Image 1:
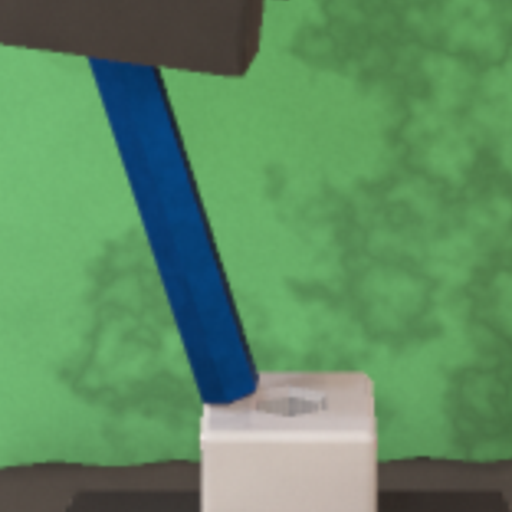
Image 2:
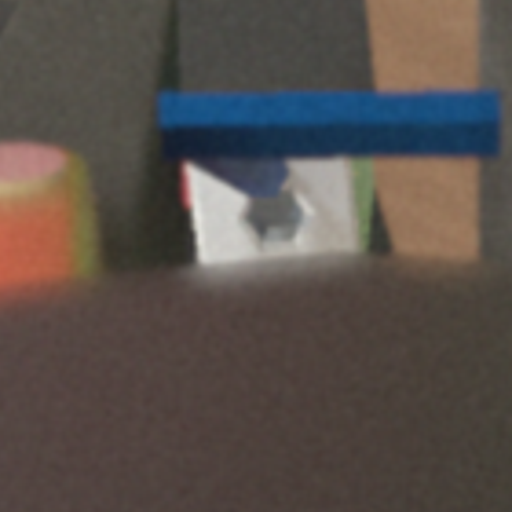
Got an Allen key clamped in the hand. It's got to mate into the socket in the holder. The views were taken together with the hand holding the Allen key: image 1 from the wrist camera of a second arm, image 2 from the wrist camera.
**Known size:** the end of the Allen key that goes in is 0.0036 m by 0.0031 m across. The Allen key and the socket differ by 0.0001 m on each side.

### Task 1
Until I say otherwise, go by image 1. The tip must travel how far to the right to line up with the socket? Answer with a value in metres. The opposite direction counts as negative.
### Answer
0.003
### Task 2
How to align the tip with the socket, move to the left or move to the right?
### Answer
right
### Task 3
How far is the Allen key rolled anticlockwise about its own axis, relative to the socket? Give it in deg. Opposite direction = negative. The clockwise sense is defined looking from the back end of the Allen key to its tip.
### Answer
-5.3
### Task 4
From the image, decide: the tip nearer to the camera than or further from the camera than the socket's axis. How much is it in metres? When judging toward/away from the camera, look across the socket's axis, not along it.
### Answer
0.000 m
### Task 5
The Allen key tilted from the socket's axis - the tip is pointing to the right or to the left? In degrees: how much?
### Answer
16.8° right
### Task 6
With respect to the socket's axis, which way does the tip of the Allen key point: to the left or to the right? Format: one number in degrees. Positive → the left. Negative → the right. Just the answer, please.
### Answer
-16.8
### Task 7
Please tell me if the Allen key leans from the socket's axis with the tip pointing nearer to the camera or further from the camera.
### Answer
nearer
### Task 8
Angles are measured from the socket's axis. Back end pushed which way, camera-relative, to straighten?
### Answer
Toward the camera.
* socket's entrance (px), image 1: (288, 401)
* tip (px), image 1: (232, 394)
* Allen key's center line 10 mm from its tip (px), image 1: (177, 226)
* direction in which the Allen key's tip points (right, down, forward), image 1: [0.29, 0.88, 0.38]
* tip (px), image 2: (262, 172)
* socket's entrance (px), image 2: (275, 217)
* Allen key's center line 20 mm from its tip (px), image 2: (235, 153)
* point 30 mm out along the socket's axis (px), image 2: (237, 365)
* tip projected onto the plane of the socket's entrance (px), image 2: (263, 170)
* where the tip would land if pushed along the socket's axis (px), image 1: (232, 403)
